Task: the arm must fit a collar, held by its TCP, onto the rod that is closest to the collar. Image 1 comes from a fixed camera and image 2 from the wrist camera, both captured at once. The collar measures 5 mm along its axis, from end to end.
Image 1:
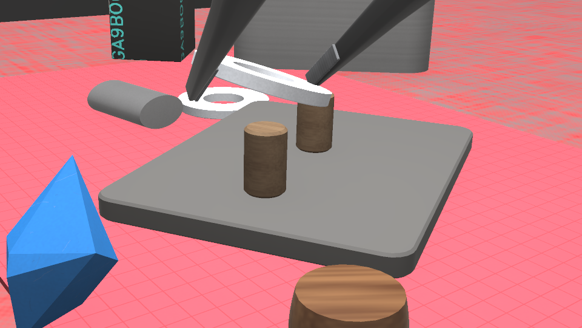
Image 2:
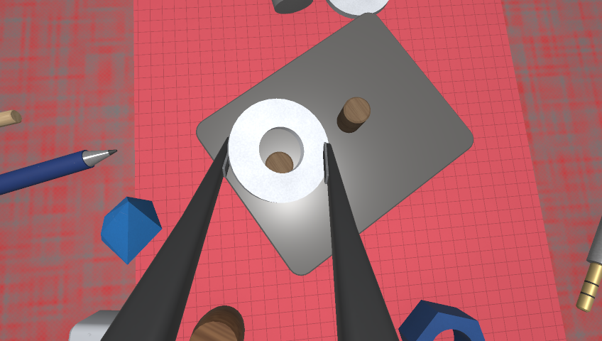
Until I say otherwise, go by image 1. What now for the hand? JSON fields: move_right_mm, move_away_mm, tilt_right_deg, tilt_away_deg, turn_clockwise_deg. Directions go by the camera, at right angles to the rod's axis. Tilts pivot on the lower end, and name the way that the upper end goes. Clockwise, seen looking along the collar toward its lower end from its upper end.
{"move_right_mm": 2.3, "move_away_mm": -4.5, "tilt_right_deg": -16, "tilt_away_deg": -8, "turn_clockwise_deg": 0}
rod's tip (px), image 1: (265, 126)
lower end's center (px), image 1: (260, 84)
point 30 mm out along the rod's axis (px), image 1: (267, 39)
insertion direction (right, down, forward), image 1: [-0.03, 0.94, 0.35]
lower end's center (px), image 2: (279, 151)
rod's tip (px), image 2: (279, 165)
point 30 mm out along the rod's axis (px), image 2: (277, 156)
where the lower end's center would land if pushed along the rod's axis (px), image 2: (280, 155)
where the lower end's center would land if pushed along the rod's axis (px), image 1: (259, 122)
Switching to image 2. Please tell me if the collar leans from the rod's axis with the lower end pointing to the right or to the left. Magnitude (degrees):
left, 18 degrees
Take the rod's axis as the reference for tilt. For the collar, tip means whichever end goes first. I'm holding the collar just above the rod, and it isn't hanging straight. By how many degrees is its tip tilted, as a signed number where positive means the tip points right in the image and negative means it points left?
-18°
